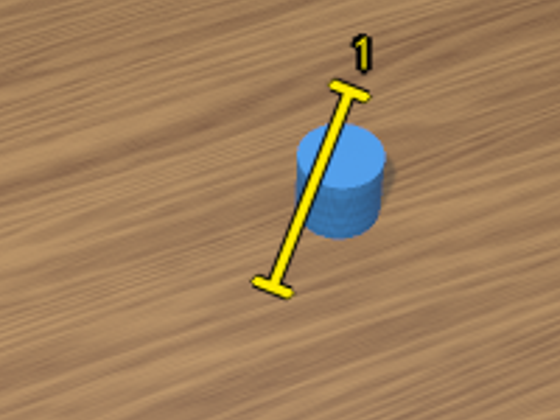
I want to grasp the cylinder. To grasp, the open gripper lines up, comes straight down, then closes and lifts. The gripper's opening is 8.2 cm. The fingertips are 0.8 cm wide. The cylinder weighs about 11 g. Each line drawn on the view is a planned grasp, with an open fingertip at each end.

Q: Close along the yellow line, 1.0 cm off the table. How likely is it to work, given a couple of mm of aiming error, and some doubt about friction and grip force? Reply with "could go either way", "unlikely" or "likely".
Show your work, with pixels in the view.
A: Open fingertips: (272, 287) and (349, 90)
Way in: clear.
The fingers overlap it by 1.3 cm from their tips.
Width at the pads: 2.4 cm
Once gripped, the pads press on it about 20° from head-on.
Weight: about 11 g
Center of mass: (339, 181), 0.8 cm horizontally from the middle of where it's gripped
The pads can hold that.
Answer: likely
